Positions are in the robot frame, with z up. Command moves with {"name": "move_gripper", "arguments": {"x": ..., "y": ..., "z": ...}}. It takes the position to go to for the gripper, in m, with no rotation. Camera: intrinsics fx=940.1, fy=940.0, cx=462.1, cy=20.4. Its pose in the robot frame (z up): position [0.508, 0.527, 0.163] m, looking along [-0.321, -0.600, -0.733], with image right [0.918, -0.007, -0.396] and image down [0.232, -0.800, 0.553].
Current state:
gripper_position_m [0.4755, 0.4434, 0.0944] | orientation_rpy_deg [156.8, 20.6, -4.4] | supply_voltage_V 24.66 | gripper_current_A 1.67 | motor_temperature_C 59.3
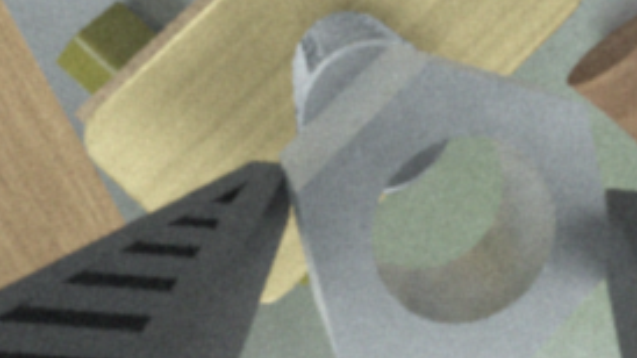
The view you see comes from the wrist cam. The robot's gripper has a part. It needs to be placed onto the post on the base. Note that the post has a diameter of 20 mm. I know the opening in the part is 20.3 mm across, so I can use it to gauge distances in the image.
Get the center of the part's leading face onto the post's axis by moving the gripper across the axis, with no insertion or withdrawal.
{"name": "move_gripper", "arguments": {"x": 0.4691, "y": 0.4511, "z": 0.0932}}

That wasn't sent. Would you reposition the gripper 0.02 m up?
{"name": "move_gripper", "arguments": {"x": 0.4755, "y": 0.4434, "z": 0.1144}}
